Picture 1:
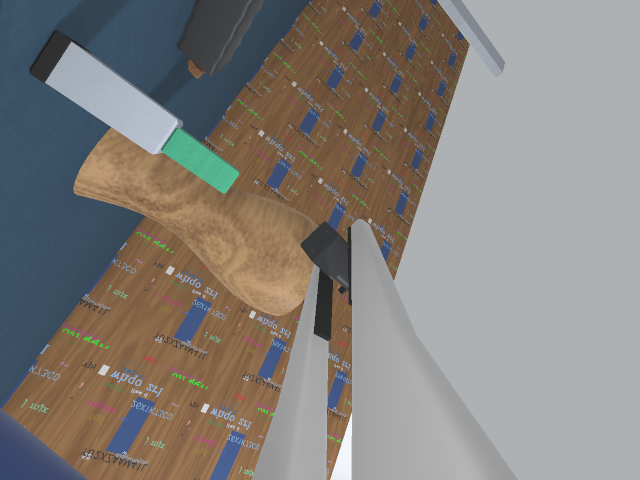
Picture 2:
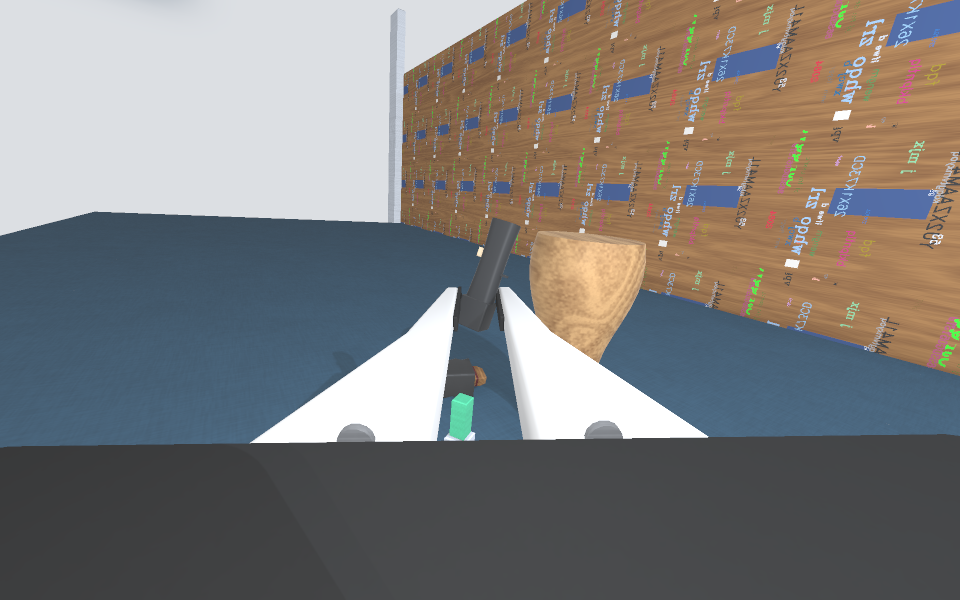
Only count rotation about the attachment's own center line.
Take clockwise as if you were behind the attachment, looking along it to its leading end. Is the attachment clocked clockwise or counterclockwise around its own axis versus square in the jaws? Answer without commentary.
clockwise

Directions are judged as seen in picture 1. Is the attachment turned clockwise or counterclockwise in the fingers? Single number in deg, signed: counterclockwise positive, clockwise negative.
22.7
